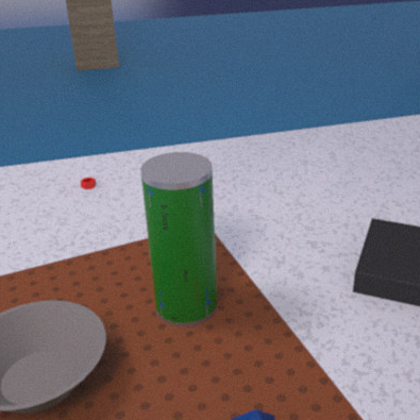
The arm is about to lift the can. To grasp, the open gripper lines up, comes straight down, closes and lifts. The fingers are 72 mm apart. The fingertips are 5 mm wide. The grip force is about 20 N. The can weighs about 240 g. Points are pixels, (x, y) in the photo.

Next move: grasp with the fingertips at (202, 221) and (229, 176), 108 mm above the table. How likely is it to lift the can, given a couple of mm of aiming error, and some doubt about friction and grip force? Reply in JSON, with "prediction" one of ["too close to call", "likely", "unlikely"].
{"prediction": "unlikely"}
